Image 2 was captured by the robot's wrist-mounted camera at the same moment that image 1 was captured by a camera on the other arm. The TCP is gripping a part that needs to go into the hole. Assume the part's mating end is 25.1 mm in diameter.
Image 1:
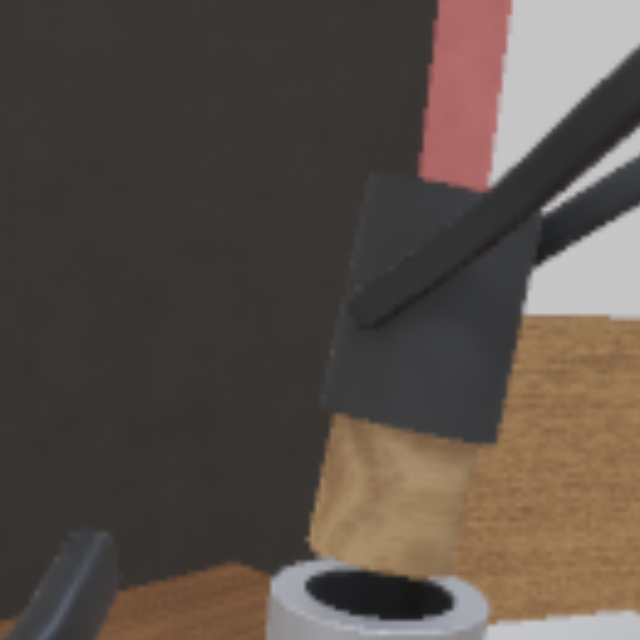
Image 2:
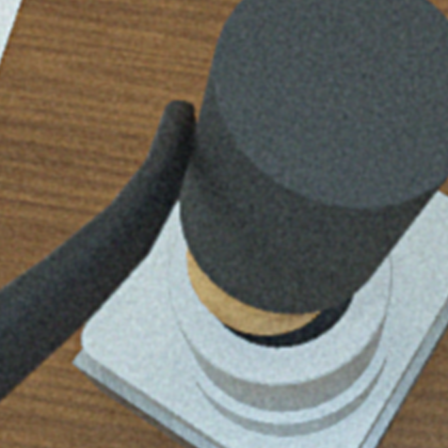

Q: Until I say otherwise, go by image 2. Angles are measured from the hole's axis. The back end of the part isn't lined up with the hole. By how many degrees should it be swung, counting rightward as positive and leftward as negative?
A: -11°
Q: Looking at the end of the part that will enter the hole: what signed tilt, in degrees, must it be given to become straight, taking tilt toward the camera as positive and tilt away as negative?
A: 2°
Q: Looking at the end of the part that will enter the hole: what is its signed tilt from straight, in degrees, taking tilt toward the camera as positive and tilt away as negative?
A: -2°
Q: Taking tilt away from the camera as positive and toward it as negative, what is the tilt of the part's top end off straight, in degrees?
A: -2°
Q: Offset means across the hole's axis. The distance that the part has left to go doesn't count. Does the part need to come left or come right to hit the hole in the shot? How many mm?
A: Right, 2.7 mm
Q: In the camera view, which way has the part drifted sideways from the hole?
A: To the left
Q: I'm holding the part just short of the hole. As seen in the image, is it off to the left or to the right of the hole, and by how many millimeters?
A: To the left, 2.7 mm
